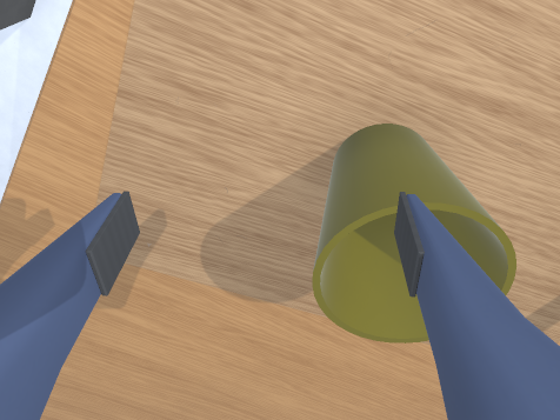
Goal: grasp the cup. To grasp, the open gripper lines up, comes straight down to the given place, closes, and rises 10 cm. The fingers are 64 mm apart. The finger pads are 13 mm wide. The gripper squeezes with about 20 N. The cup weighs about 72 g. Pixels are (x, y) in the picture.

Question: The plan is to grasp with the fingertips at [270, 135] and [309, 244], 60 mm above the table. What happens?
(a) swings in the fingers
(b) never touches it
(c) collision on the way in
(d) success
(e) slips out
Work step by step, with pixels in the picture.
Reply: Way in: a finger hits the cup at [313, 288].
Answer: c
